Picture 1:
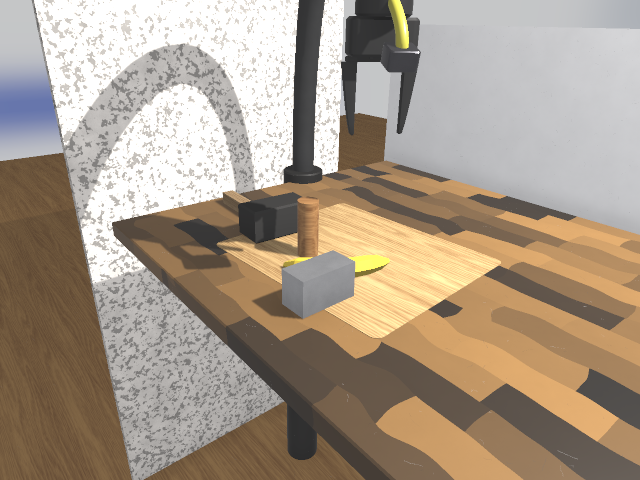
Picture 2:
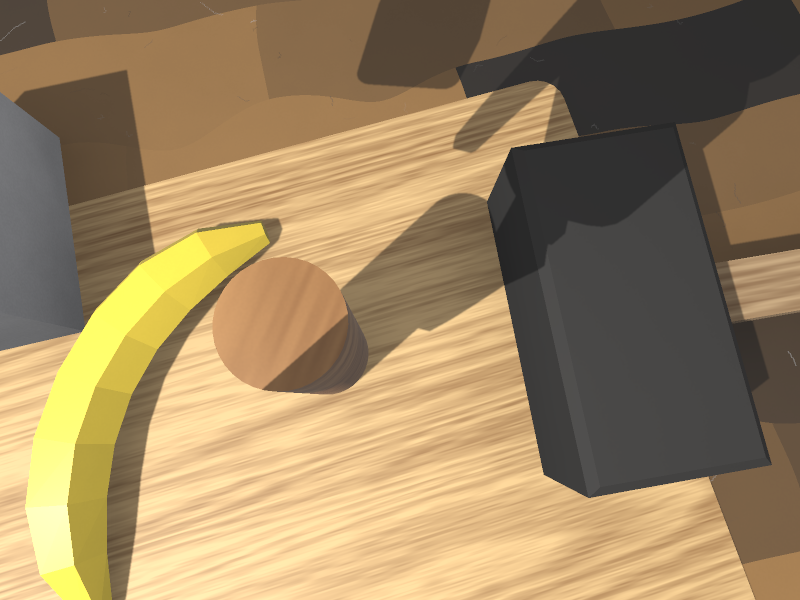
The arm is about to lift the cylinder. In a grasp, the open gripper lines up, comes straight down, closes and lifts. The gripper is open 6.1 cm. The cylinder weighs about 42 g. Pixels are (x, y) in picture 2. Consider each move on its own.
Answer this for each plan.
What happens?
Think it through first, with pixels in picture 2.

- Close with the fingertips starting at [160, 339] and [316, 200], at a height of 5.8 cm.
Way in: clear.
Between the pads: nothing. They close 0.8 cm to the side of it.
Answer: The fingers miss it, and close on air.

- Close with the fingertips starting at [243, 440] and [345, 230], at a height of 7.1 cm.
Way in: clear.
The fingers overlap it by 1.6 cm from their tips.
Width at the pads: 3.1 cm
Once gripped, the pads press on it head-on.
Weight: about 42 g
Center of mass: [310, 342], 0.1 cm horizontally from the middle of where it's gripped
The pads can hold that.
Answer: It's held firmly, and lifts cleanly.

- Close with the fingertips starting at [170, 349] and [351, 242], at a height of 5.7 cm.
Way in: clear.
The fingers overlap it by 3.1 cm from their tips.
They meet a corner or a slope.
That's too steep for friction to hold.
Answer: It slips out as the fingers close.

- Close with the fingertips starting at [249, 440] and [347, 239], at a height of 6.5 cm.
Way in: clear.
The fingers overlap it by 2.3 cm from their tips.
Width at the pads: 3.1 cm
Once gripped, the pads press on it head-on.
Weight: about 42 g
Center of mass: [310, 342], 0.1 cm horizontally from the middle of where it's gripped
The pads can hold that.
Answer: It's held firmly, and lifts cleanly.

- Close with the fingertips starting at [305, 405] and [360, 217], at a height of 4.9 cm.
Way in: clear.
The fingers overlap it by 3.9 cm from their tips.
Width at the pads: 3.5 cm
Once gripped, the pads press on it about 10° from head-on.
Weight: about 42 g
Center of mass: [310, 342], 0.5 cm horizontally from the middle of where it's gripped
The pads can hold that.
Answer: It's held firmly, and lifts cleanly.

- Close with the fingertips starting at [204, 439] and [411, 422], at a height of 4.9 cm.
Way in: clear.
Between the pads: nothing. They close 0.7 cm to the side of it.
Answer: The fingers miss it, and close on air.

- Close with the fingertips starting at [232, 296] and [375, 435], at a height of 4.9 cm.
Way in: clear.
The fingers overlap it by 3.8 cm from their tips.
Width at the pads: 3.1 cm
Once gripped, the pads press on it about 10° from head-on.
Weight: about 42 g
Center of mass: [310, 342], 0.6 cm horizontally from the middle of where it's gripped
The pads can hold that.
Answer: It's held firmly, and lifts cleanly.

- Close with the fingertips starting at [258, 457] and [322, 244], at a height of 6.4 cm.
Way in: clear.
The fingers overlap it by 2.4 cm from their tips.
Width at the pads: 3.2 cm
Once gripped, the pads press on it head-on.
Weight: about 42 g
Center of mass: [310, 342], 0.1 cm horizontally from the middle of where it's gripped
The pads can hold that.
Answer: It's held firmly, and lifts cleanly.
